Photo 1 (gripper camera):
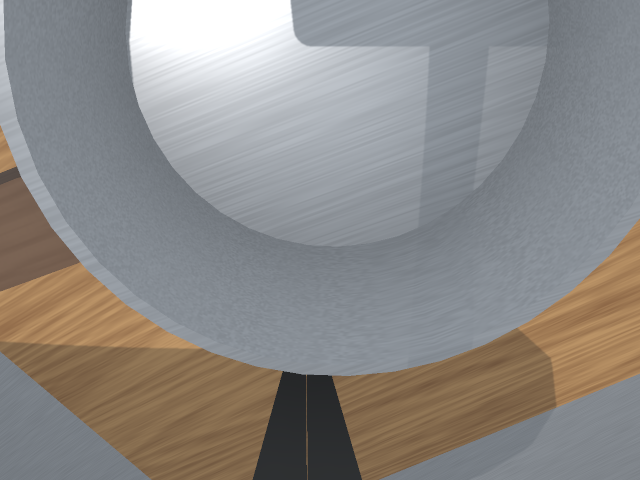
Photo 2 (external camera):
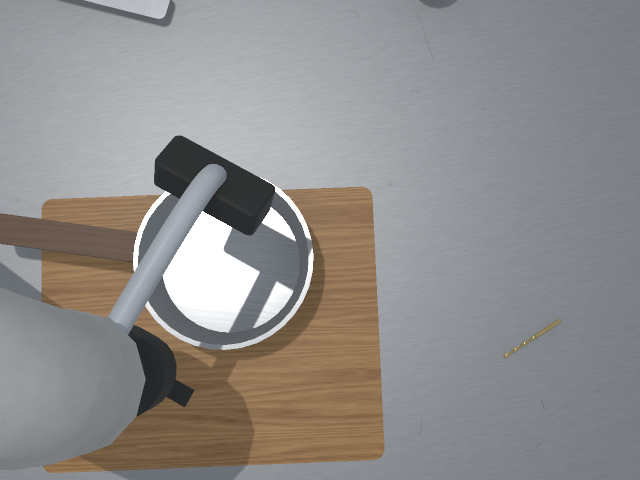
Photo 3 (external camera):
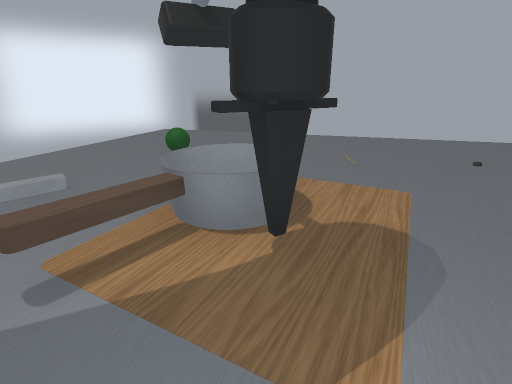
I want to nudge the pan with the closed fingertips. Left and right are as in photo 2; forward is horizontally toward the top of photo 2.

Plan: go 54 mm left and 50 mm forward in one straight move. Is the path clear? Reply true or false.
true
